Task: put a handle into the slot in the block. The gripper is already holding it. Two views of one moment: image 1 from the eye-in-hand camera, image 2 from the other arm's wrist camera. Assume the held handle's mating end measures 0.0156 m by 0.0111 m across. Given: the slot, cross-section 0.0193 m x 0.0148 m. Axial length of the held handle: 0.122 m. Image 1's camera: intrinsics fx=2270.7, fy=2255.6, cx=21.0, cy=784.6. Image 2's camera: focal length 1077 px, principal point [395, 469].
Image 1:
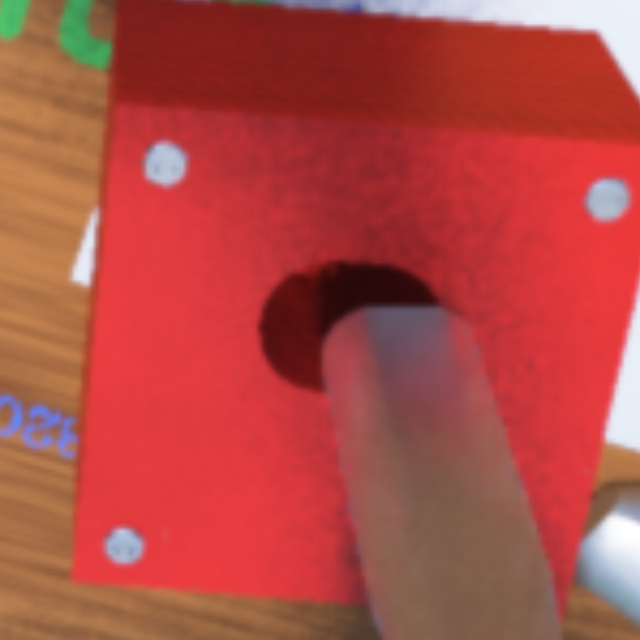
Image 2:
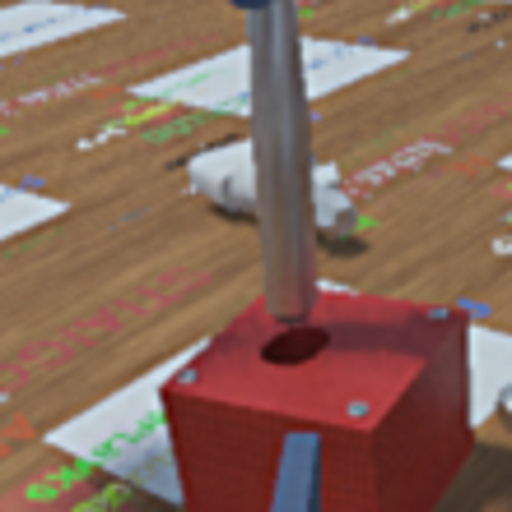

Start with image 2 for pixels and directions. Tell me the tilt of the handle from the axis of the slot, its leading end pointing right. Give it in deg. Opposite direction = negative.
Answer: -4

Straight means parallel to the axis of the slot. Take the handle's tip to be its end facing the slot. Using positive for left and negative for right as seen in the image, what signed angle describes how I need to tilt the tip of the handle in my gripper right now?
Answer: -4°

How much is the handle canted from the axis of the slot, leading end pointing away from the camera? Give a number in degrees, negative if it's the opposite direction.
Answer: +1

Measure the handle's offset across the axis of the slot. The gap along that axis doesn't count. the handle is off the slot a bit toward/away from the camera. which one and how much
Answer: away, 4.0 mm

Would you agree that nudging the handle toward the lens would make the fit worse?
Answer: No

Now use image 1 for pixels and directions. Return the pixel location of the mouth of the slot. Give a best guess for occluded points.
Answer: [350, 329]

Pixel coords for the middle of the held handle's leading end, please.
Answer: [393, 338]

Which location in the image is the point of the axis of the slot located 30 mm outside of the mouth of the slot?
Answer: [377, 452]

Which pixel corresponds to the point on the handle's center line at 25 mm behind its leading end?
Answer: [425, 458]

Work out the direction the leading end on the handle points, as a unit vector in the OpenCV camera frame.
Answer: [0.01, -0.61, 0.79]

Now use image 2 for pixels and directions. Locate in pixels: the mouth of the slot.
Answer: [295, 345]

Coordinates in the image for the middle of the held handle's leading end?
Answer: [294, 316]

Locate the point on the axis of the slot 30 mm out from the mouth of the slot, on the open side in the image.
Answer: [278, 229]

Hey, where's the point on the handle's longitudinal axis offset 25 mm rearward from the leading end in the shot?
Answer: [287, 218]

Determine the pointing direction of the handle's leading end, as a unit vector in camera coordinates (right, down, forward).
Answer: [0.01, 0.80, 0.60]

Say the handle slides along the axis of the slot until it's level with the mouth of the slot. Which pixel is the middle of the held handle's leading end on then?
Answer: [297, 337]

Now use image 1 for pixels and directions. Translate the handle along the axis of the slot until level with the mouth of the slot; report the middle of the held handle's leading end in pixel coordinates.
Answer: [388, 317]

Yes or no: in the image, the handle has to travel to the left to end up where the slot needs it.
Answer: Yes
